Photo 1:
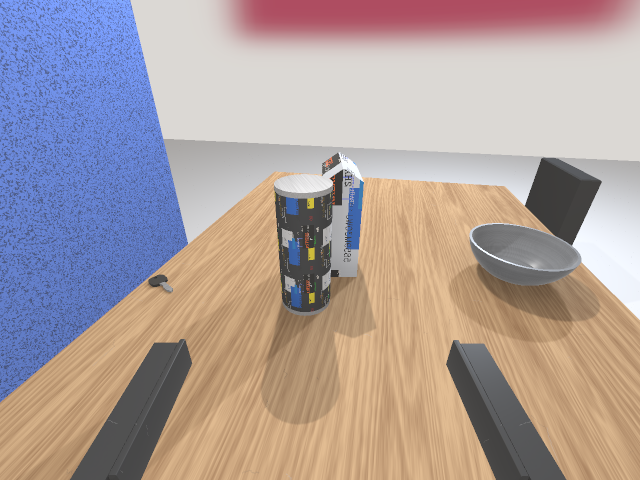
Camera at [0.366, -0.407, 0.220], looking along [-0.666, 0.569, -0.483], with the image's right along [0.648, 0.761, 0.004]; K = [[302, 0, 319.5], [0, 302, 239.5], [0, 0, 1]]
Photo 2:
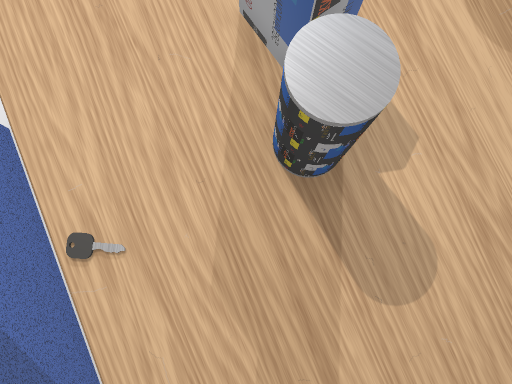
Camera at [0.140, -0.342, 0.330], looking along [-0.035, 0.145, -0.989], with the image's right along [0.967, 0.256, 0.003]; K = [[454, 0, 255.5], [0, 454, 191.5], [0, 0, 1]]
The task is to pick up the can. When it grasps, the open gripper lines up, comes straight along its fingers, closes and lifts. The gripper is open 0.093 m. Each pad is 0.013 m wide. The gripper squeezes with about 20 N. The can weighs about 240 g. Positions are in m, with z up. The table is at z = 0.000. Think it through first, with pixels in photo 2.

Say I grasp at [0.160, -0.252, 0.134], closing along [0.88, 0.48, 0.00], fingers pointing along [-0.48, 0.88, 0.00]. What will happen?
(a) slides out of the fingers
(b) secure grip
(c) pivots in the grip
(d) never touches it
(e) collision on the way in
Open fingertips: [248, 101] and [446, 55]
Their height above the table: 0.134 m
Way in: clear.
The fingers overlap it by 0.021 m from their tips.
Width at the pads: 0.050 m
Once gripped, the pads press on it about 15° from head-on.
Weight: about 240 g
Center of mass: [321, 114]
The pads can hold that.
Answer: b
